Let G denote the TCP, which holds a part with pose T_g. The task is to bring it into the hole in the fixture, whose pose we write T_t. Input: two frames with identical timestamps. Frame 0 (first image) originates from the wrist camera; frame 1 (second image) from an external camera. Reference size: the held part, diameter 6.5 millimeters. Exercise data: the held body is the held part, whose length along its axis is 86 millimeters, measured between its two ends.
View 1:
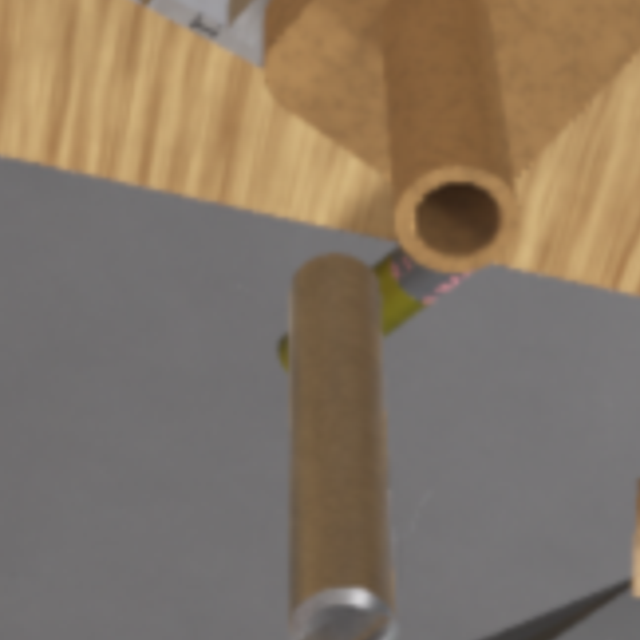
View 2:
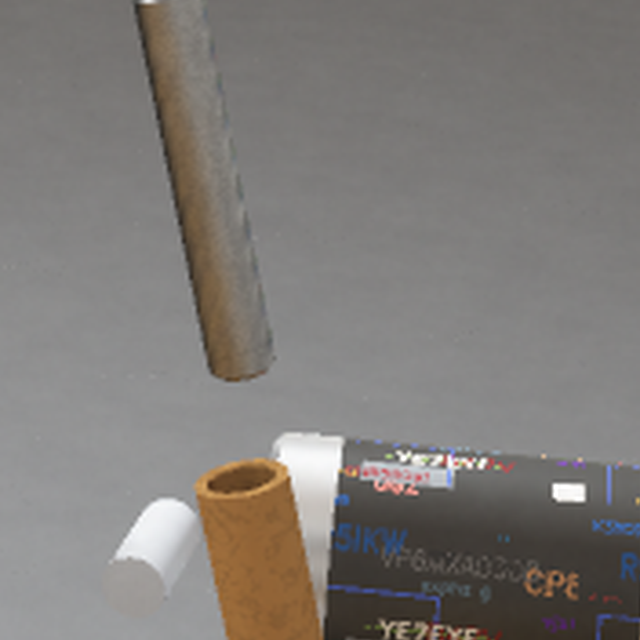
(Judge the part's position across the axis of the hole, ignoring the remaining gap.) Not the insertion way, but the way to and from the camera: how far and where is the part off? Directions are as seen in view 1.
4.5 mm too close to the camera
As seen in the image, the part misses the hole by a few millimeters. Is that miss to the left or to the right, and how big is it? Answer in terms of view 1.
To the left, 9.5 mm
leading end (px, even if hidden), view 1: x=334, y=286
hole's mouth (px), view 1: x=457, y=220
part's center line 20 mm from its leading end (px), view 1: x=338, y=452
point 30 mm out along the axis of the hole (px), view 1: x=483, y=452
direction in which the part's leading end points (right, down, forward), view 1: [0.01, -0.47, 0.88]
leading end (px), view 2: x=243, y=370
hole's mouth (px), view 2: x=241, y=478
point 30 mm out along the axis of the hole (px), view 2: x=183, y=199
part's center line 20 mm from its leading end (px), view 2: x=203, y=175
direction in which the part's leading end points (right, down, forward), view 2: [0.21, 0.94, 0.27]
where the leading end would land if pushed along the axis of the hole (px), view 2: x=272, y=513
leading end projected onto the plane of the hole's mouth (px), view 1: x=330, y=179
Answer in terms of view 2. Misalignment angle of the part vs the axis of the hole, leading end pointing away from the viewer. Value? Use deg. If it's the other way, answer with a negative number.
0
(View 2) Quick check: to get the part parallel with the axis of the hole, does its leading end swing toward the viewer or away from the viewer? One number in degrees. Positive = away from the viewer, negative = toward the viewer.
0
